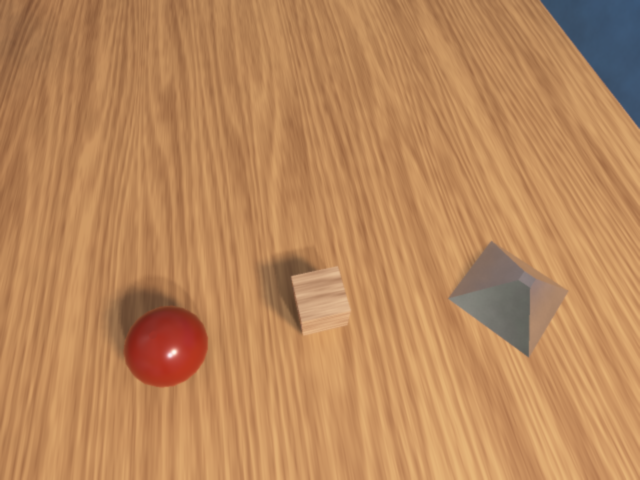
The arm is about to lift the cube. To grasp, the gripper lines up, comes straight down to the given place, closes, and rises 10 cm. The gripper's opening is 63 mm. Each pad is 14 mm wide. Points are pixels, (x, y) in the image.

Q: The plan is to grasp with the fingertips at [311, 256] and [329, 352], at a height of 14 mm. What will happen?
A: It's held firmly, and lifts cleanly.
